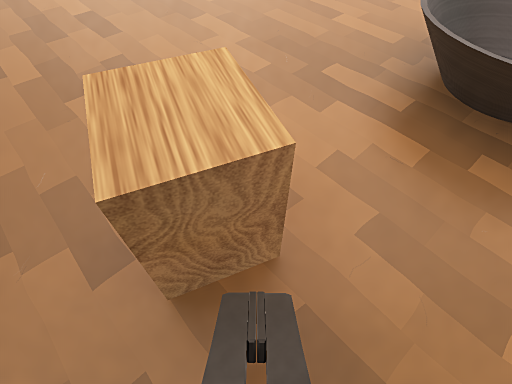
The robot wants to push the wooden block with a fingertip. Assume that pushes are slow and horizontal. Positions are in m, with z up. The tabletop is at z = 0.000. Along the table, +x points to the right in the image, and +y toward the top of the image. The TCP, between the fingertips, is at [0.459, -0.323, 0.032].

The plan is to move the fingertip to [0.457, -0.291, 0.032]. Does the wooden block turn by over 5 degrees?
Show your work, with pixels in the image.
The push goes from [256, 300] to [248, 201].
In the image, it goes mostly up.
The center of mass is at [195, 179].
The push's line passes right of the center of mass.
Pushing up, right of the center of mass, turns it counterclockwise.
Answer: Yes
